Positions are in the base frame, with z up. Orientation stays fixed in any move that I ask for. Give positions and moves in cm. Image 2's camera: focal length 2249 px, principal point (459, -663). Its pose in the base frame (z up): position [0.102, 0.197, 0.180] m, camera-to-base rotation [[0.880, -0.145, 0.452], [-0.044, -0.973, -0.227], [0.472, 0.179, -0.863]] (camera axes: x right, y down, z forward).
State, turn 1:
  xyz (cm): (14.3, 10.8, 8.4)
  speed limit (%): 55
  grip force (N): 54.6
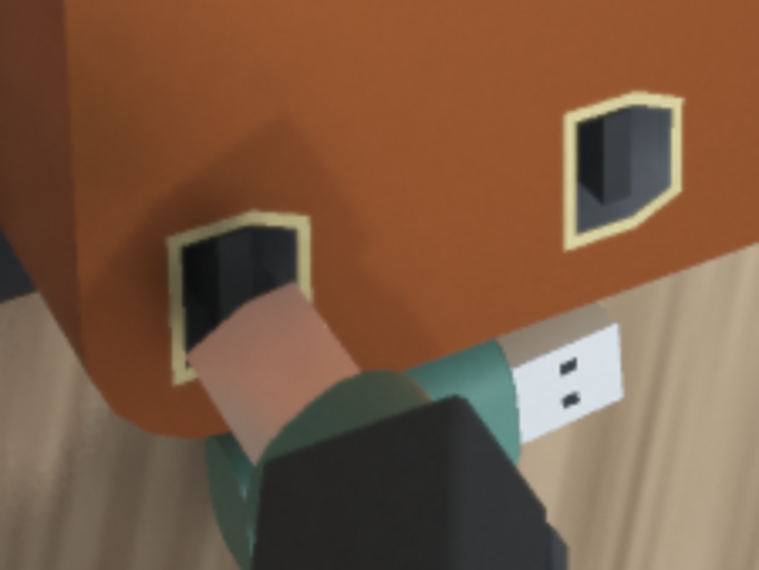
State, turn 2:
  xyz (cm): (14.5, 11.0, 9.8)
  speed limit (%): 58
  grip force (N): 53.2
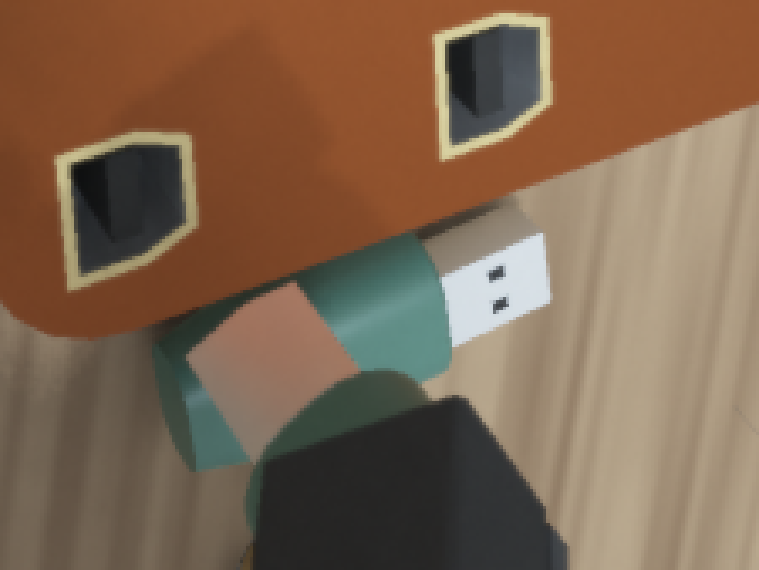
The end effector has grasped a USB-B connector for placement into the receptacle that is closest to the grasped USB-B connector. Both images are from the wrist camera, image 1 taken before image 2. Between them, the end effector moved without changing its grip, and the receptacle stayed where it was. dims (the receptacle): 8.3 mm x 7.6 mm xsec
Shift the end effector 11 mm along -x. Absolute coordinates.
(13.4, 11.0, 9.8)
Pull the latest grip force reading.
53.2 N
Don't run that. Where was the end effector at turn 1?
(14.3, 10.8, 8.4)
